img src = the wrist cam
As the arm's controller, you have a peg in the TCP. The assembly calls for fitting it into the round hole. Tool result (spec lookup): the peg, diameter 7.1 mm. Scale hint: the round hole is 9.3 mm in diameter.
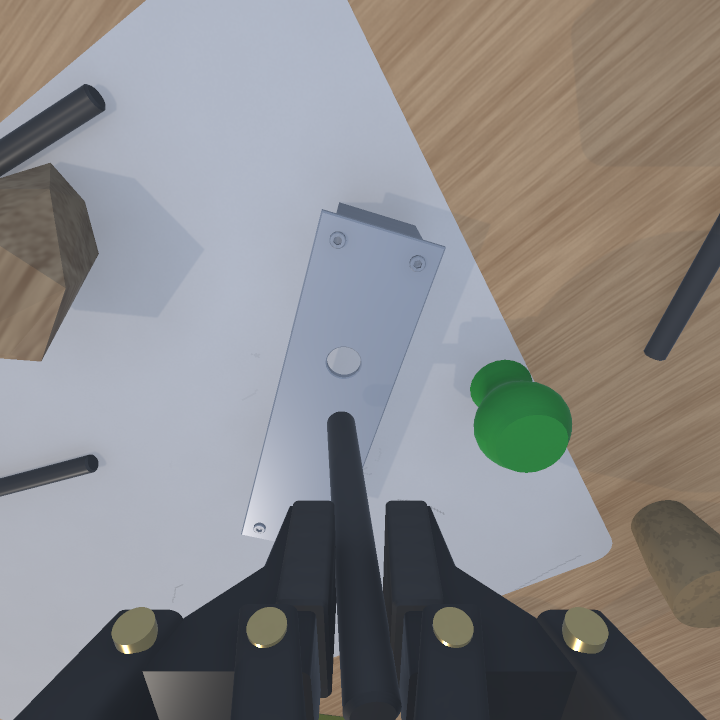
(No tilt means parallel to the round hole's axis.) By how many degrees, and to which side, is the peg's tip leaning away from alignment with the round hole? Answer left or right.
5 degrees, left

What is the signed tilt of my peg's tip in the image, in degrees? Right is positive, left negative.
-5°

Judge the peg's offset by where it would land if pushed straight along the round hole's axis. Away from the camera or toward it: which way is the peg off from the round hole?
away

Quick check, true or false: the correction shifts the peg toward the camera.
True

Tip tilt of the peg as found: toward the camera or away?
As found, the tip is tilted 4° away from the camera.

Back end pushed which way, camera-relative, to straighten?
Away from the camera.

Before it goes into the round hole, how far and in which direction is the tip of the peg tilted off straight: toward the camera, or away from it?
4° away from the camera
